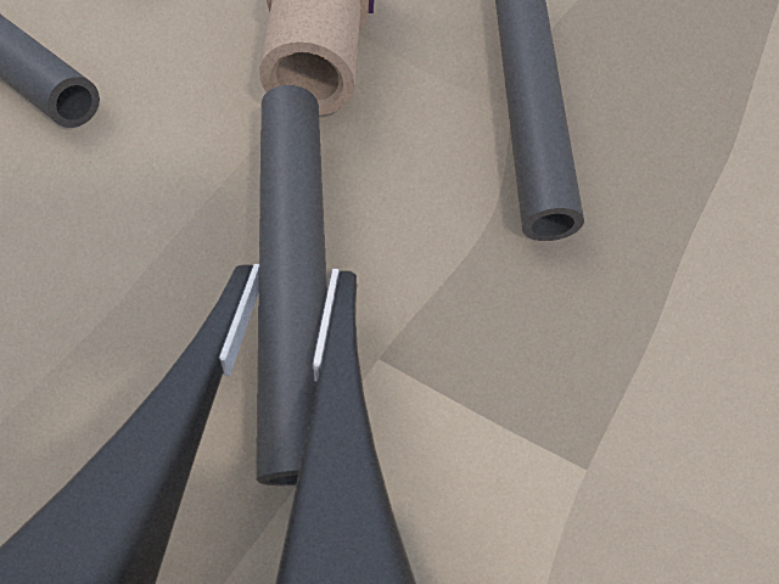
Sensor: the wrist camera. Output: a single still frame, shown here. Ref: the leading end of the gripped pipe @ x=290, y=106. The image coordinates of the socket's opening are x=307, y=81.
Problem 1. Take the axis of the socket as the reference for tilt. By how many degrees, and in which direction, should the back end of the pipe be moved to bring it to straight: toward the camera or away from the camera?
2°, away from the camera
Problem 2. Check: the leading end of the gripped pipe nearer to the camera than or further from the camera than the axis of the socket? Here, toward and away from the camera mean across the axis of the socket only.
further
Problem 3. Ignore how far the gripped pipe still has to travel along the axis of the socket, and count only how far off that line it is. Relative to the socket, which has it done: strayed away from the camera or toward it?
away
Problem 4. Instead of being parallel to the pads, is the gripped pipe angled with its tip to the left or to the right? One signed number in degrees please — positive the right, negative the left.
-9
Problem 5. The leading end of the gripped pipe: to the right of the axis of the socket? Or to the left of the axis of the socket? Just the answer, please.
left
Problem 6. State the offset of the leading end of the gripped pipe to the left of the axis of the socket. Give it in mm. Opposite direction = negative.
3.2
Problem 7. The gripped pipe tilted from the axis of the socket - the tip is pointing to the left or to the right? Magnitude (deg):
left, 7 deg
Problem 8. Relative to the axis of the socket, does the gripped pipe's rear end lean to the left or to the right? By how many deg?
right, 7 deg
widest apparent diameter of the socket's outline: 64 px
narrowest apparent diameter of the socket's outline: 47 px
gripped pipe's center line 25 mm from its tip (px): x=291, y=192
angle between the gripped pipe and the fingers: 24 deg
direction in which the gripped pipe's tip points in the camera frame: [-0.09, -0.89, 0.44]
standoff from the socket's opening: 6.2 mm
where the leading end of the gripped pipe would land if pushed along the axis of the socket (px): x=293, y=87
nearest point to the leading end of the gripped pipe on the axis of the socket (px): x=304, y=100
